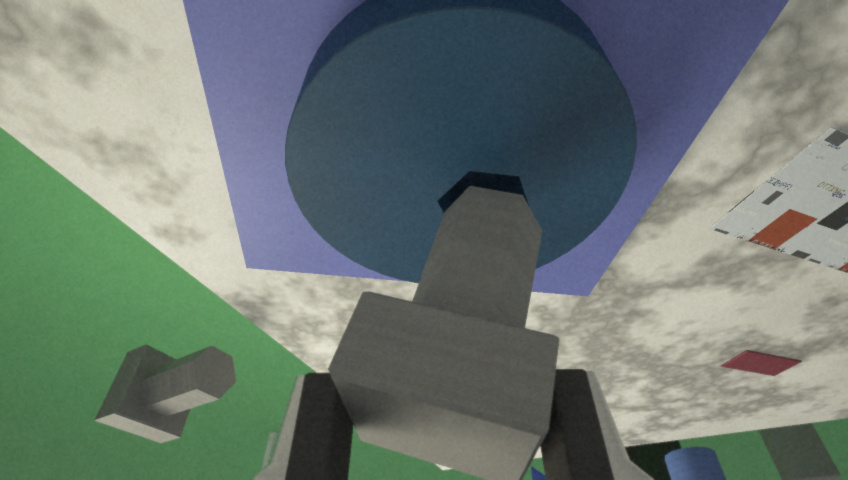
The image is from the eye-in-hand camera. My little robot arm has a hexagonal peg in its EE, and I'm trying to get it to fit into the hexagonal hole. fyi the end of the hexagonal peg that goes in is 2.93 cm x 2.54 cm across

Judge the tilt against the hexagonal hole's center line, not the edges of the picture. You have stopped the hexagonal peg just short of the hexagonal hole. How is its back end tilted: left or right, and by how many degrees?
Left, 17°
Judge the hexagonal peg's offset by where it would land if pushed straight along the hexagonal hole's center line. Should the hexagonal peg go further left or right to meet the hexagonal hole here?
left
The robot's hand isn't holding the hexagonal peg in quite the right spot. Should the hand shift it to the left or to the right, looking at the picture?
It should shift it to the left.
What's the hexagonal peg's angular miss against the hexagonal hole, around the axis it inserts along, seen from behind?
9 degrees counterclockwise
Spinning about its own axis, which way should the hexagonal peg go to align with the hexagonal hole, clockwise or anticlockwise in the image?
It should go clockwise.
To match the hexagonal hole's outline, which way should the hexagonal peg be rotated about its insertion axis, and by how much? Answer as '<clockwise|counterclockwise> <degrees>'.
clockwise 9
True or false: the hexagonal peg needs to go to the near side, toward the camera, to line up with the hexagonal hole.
False
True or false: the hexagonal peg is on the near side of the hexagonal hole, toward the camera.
True
